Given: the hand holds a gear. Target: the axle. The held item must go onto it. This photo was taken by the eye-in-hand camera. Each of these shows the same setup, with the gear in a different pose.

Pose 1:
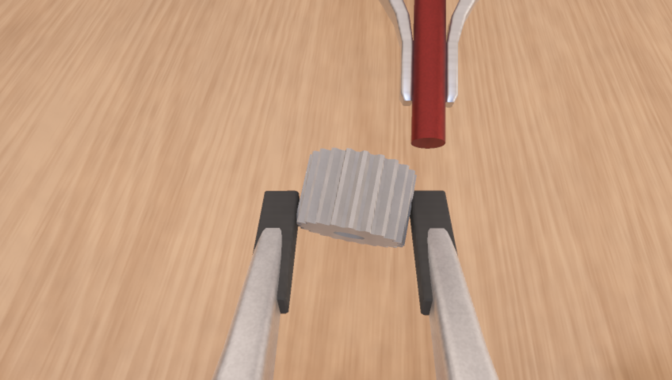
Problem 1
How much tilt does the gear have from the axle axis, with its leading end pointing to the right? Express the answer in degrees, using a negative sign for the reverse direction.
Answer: 8.4

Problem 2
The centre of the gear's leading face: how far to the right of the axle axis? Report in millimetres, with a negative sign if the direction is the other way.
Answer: -19.0

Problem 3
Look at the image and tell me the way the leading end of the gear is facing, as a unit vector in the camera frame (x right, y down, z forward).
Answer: [0.20, -0.96, 0.20]

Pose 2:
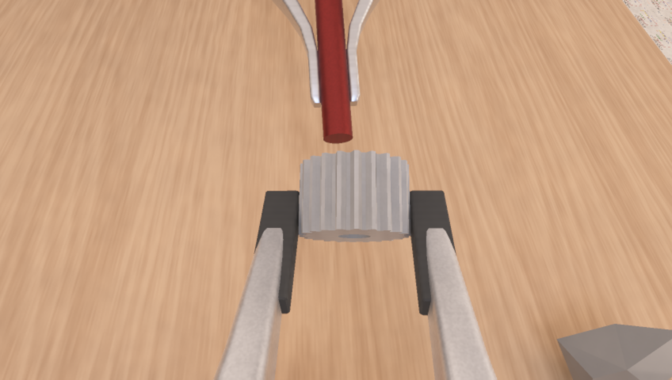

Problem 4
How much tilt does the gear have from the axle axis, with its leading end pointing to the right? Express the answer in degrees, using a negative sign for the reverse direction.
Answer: 4.2

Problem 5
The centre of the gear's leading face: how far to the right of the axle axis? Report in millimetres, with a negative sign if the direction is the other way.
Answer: 4.4

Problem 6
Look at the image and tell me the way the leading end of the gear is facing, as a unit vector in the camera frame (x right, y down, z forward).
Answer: [0.01, -0.98, 0.21]

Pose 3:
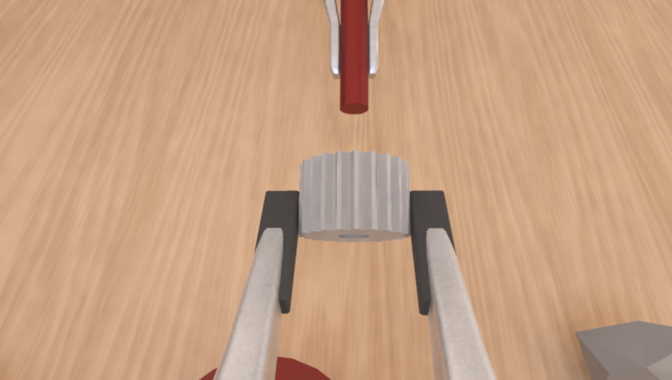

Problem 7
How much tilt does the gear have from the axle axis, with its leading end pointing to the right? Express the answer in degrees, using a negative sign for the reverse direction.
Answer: 0.0

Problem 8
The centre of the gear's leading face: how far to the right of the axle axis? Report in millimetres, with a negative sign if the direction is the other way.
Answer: 0.0

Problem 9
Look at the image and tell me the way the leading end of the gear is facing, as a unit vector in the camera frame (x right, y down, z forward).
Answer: [0.01, -0.98, 0.21]

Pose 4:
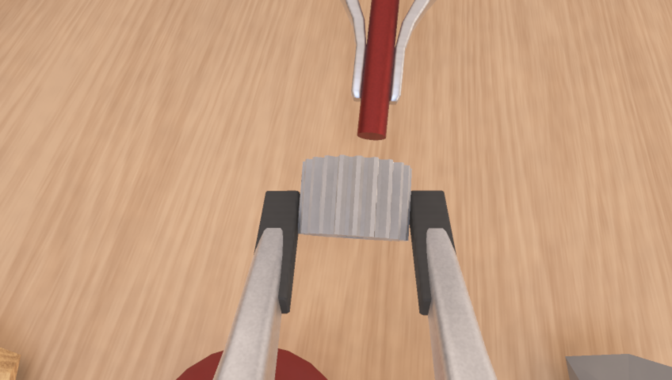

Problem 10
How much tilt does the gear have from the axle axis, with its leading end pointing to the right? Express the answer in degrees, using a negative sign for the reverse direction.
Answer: -2.4

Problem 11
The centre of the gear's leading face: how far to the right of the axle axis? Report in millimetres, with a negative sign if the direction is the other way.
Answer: -3.6

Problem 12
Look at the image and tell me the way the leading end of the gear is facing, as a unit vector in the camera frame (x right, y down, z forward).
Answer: [0.07, -0.99, 0.12]
